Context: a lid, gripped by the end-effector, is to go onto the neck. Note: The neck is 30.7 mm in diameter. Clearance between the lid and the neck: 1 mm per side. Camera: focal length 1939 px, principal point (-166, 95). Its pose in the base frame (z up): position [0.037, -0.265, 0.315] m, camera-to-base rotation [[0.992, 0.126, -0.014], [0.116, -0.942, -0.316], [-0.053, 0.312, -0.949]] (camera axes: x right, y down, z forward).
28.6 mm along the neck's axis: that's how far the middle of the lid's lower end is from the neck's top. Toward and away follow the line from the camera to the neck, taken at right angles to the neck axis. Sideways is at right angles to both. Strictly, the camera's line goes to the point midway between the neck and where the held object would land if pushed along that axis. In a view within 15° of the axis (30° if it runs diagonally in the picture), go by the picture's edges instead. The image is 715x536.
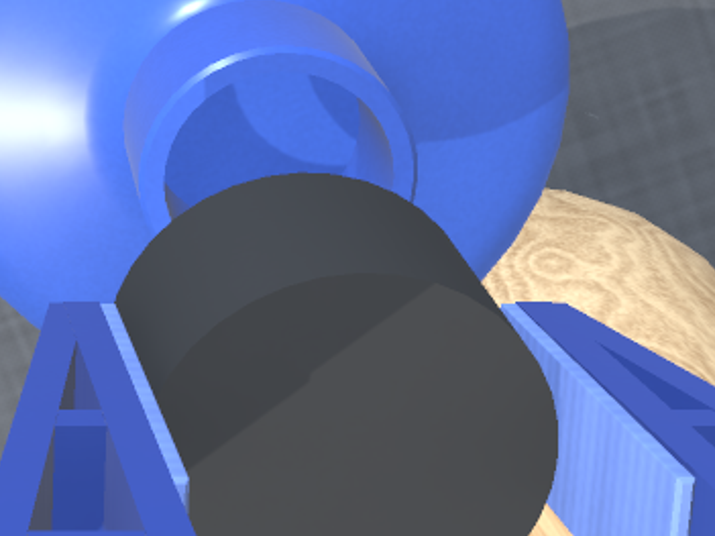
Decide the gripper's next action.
Swing the lid's tail end 3° closer to the camera, pivoting on its leading end. Shift the lid 5.4 mm right and 4.5 mm closer to the camera. Then push it straight on.
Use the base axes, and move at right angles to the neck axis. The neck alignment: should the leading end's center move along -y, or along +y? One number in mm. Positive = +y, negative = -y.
+6.7
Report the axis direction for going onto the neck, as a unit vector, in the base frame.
[0.00, 0.00, -1.00]
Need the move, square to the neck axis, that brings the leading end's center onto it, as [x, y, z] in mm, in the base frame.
[2.2, 6.7, 0.0]
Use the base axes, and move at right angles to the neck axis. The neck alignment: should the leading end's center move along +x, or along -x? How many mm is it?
+x, 2.2 mm
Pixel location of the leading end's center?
(291, 343)
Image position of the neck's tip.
(278, 180)
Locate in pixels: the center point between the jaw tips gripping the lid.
(303, 369)
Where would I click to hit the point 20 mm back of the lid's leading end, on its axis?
(341, 448)
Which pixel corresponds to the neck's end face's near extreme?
(229, 64)
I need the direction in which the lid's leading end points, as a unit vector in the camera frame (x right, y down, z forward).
[0.00, -0.34, 0.94]
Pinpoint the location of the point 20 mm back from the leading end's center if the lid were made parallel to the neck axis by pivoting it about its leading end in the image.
(329, 441)
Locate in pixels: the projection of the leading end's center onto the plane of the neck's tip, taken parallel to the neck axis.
(247, 232)
